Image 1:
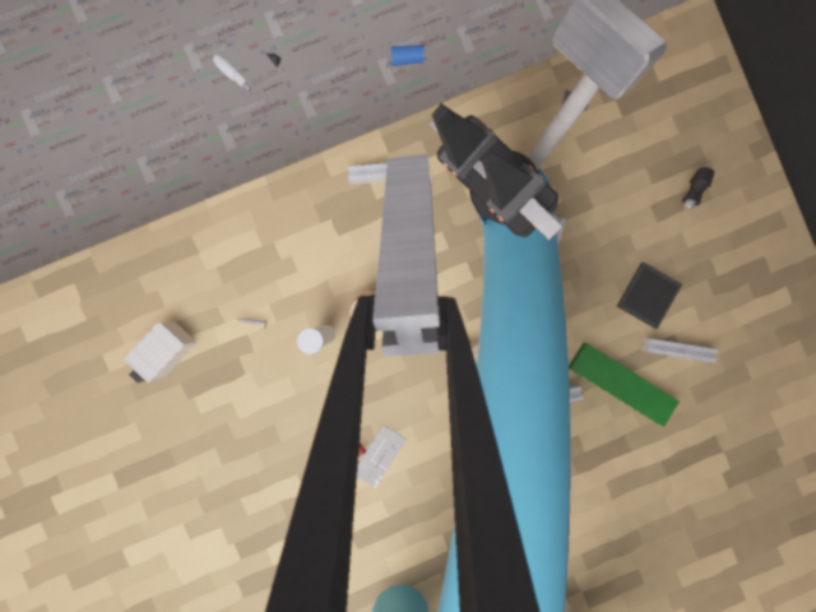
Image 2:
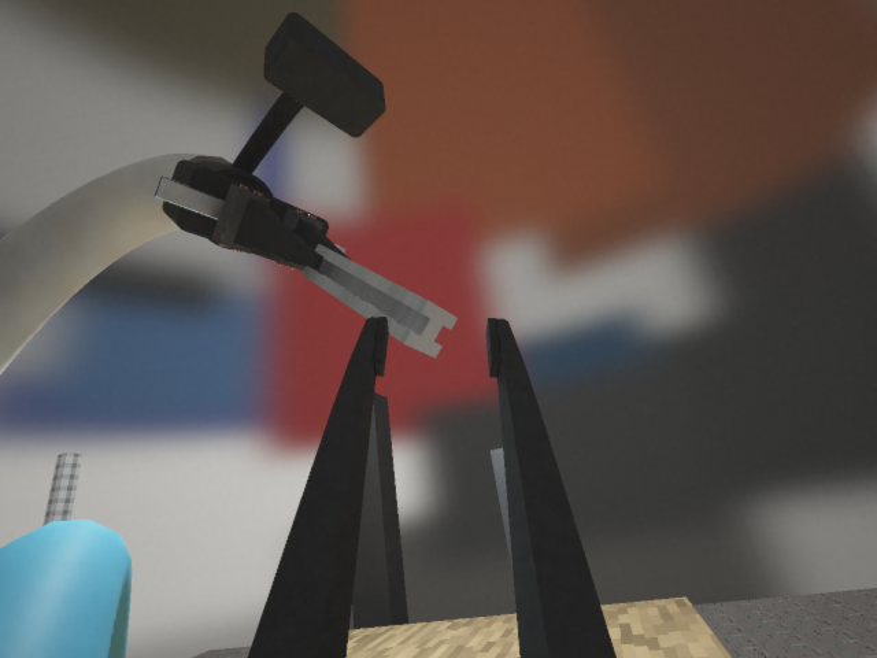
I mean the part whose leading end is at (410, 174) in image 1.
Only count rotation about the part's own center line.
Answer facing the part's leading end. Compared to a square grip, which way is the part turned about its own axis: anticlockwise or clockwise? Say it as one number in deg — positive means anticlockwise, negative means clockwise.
-8
